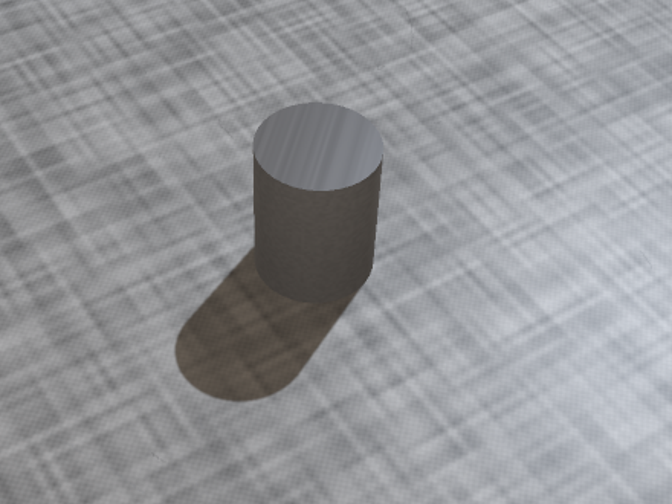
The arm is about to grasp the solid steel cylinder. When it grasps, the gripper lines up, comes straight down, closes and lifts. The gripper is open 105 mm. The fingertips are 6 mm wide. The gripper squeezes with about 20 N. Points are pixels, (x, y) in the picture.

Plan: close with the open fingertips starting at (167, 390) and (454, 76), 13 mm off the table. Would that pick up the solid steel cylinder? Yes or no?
Yes
